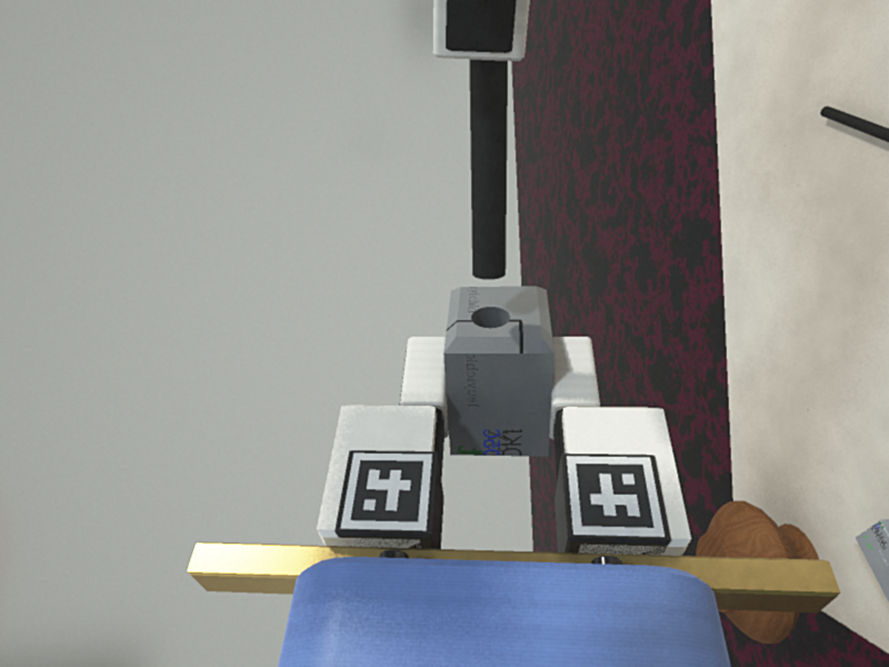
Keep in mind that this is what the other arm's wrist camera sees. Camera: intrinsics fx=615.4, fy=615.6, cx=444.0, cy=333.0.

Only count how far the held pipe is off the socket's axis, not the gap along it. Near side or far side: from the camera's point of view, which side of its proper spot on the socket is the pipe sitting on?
Near side

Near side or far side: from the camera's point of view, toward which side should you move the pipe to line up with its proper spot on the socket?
Far side

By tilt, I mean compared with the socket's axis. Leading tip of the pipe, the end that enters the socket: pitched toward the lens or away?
Toward the lens

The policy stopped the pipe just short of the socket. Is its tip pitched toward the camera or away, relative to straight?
Its tip is pitched toward the camera.
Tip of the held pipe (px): [489, 273]
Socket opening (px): [490, 317]
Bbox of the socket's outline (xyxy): [471, 306, 510, 328]
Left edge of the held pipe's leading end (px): [472, 274]
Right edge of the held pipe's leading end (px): [505, 273]
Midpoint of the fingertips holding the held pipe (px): [480, 42]
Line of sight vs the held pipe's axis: 70°
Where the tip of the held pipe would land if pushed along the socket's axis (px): [489, 326]
